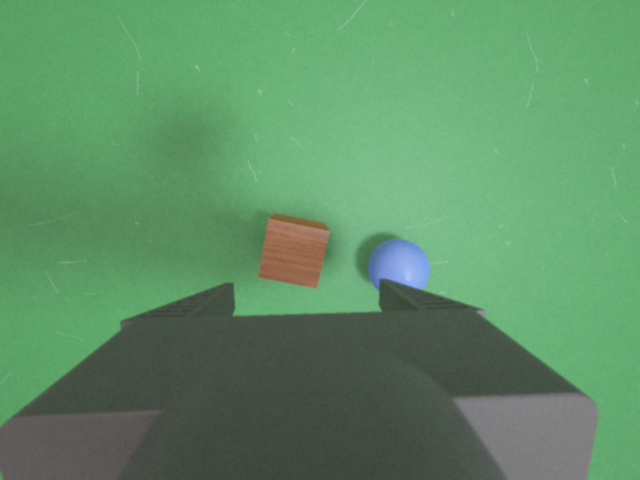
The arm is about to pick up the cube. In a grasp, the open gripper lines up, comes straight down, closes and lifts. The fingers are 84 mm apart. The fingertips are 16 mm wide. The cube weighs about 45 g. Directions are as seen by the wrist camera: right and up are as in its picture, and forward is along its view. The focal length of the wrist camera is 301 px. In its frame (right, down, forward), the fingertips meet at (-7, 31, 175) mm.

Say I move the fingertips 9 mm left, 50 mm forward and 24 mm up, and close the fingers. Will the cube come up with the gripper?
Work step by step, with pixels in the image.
Open fingertips: (242, 250) and (354, 248)
Their height above the table: 24 mm
Way in: clear.
The fingers overlap it by 18 mm from their tips.
Width at the pads: 46 mm
Once gripped, the pads press on it about 10° from head-on.
Weight: about 45 g
Center of mass: (294, 248), 1 mm horizontally from the middle of where it's gripped
The pads can hold that.
Answer: Yes.

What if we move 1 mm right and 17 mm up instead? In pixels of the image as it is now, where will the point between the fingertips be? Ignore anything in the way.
(310, 265)

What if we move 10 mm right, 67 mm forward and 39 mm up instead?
(323, 229)

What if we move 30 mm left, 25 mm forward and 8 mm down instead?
(263, 299)

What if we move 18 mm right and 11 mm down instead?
(338, 312)
